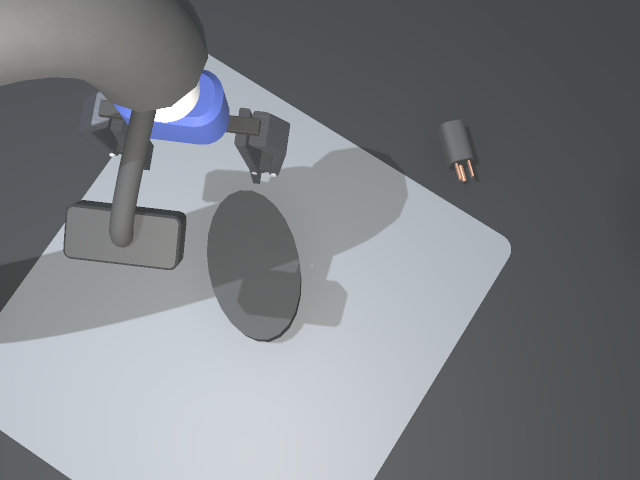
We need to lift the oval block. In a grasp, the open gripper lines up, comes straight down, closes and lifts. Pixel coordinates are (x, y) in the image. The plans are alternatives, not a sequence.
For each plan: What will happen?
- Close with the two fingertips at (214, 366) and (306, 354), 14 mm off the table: The fingers miss it, and close on air.
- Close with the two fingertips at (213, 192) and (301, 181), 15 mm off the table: A finger catches its edge, and pushes it aside.
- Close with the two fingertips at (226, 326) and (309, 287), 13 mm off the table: It's held firmly, and lifts cleanly.
